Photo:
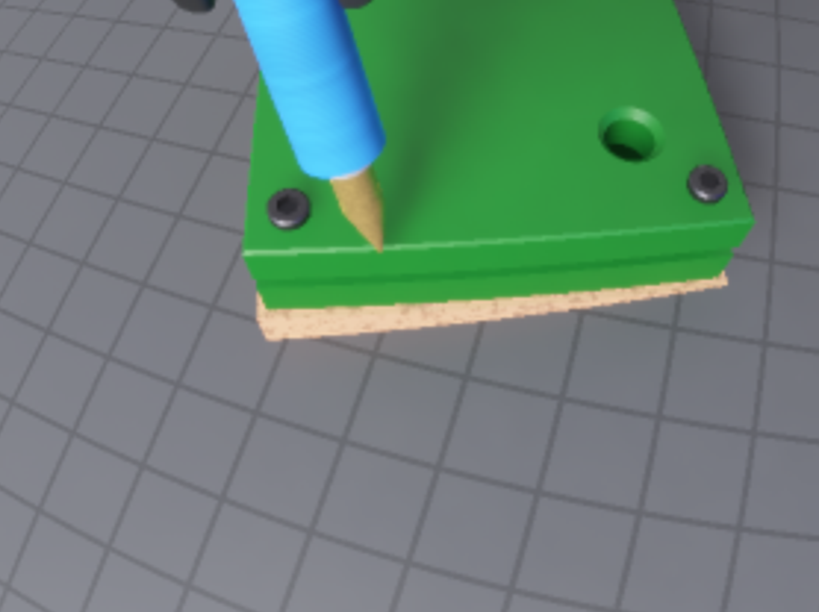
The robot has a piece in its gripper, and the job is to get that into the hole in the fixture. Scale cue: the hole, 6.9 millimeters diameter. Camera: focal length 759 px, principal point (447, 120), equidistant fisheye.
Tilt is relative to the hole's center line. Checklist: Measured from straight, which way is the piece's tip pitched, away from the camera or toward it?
The tip is pitched 13° toward the camera.

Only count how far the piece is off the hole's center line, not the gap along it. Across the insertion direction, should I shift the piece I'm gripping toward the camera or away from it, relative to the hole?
I should shift it away from the camera.

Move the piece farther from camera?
Yes

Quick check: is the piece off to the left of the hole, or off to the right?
It's off to the left.

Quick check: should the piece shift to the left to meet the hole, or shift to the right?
It should shift to the right.

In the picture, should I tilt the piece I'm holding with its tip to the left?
Yes
